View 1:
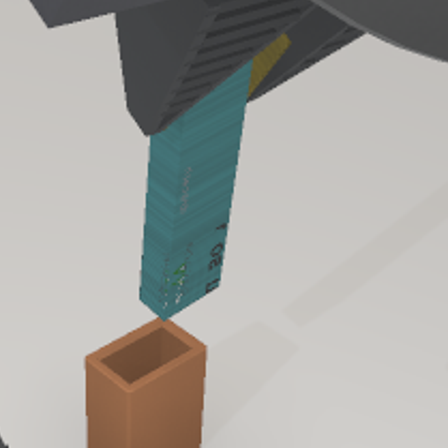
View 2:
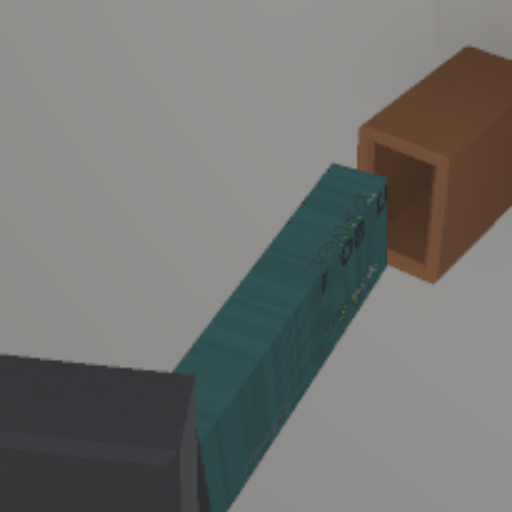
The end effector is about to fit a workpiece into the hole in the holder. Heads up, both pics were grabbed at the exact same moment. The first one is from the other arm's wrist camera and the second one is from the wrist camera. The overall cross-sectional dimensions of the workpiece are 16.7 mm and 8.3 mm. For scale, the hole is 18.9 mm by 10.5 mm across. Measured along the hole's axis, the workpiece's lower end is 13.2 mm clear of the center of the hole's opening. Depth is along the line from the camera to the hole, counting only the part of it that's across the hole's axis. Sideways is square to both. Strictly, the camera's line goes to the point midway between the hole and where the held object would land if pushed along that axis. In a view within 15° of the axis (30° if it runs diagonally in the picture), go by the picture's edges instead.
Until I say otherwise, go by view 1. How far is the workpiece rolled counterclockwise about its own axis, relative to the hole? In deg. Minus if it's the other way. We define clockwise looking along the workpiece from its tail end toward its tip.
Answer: 0
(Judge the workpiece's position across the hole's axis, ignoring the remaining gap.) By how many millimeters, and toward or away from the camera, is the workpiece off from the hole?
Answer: 3.8 mm away from the camera.
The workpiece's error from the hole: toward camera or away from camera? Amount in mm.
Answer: Away from camera, 3.8 mm.
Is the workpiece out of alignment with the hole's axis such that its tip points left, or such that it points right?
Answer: Left
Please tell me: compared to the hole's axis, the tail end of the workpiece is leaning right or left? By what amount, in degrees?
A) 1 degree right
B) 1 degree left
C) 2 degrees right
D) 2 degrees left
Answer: C
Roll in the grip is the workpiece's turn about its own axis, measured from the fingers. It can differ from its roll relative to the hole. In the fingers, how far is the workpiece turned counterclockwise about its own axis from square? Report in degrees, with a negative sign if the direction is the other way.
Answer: +1
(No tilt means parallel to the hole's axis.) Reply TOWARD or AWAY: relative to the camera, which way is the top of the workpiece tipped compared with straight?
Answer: TOWARD
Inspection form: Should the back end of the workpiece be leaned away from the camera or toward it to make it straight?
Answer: The back end should be leaned 10° away from the camera.
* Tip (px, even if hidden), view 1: (179, 295)
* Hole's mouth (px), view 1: (146, 351)
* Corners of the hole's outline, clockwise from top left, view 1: (99, 357), (161, 323), (192, 345), (130, 380)
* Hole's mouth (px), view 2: (397, 207)
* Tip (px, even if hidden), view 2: (362, 212)
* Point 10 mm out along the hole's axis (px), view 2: (361, 239)
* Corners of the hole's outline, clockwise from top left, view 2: (371, 145), (431, 168), (421, 267), (365, 243)
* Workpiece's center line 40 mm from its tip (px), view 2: (225, 408)
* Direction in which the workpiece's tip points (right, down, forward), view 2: [0.40, -0.54, 0.74]
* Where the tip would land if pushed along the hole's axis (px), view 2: (411, 171)
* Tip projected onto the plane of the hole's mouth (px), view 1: (177, 341)
